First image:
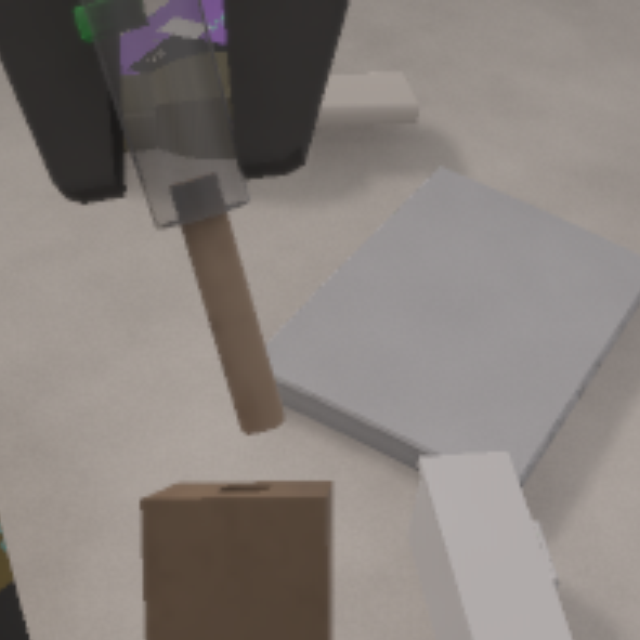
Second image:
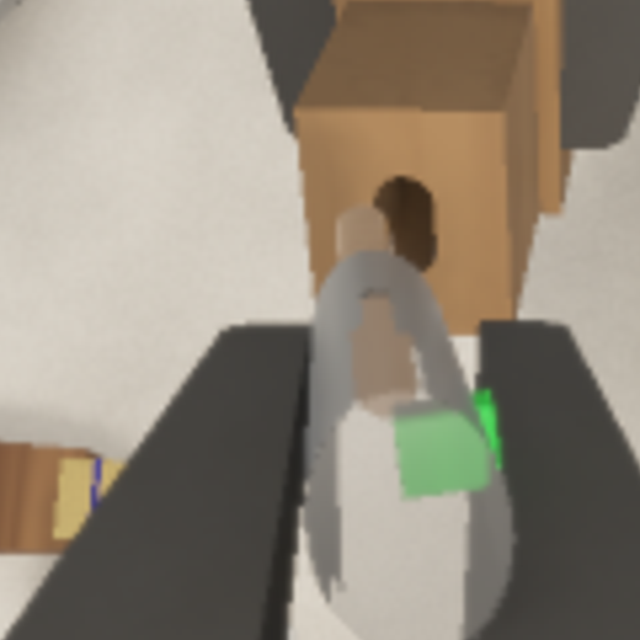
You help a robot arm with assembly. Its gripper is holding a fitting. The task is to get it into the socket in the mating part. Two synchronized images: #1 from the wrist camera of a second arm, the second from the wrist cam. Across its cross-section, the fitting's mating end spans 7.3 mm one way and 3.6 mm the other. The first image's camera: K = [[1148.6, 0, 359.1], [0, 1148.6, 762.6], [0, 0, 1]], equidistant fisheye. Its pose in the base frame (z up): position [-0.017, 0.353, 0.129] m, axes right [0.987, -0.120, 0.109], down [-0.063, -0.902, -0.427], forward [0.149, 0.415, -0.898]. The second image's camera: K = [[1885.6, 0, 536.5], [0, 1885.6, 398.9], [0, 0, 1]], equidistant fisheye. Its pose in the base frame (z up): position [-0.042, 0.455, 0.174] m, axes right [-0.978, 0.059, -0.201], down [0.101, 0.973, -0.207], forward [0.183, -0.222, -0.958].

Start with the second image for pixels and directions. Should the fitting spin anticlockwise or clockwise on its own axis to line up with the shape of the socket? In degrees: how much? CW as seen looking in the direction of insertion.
clockwise, 4.1°
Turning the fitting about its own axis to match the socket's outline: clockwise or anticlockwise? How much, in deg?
clockwise, 4.1°
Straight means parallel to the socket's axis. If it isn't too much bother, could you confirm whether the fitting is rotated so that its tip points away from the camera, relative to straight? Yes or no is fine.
Yes
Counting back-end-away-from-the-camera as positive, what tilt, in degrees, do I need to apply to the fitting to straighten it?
18.6 degrees
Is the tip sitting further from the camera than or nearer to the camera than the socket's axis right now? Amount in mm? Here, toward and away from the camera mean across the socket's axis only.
nearer, 0.2 mm
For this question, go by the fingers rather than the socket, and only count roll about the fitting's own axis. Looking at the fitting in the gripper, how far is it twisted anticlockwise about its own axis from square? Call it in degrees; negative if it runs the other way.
5.2
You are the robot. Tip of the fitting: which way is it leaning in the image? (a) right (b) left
b
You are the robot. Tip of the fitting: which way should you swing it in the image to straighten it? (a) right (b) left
a
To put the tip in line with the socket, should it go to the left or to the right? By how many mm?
right, 1.9 mm
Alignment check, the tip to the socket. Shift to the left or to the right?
right
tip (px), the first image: [263, 421]
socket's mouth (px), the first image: [244, 488]
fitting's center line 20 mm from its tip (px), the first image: [195, 189]
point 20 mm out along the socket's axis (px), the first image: [242, 251]
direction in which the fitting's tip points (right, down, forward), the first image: [0.24, 0.82, 0.52]
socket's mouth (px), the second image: [405, 226]
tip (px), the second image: [366, 256]
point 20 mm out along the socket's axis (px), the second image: [351, 390]
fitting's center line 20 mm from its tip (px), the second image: [380, 352]
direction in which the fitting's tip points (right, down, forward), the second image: [-0.13, -0.34, 0.93]
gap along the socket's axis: 5.6 mm
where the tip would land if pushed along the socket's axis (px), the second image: [380, 215]
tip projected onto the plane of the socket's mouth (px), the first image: [263, 489]
